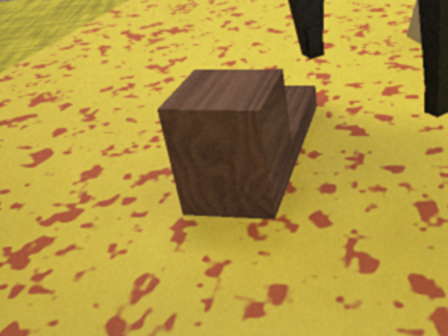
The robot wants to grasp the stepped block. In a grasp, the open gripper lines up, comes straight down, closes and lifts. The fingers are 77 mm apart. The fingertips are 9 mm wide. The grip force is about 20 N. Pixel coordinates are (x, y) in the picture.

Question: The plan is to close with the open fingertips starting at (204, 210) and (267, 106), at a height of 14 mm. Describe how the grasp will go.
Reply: It's held firmly, and lifts cleanly.
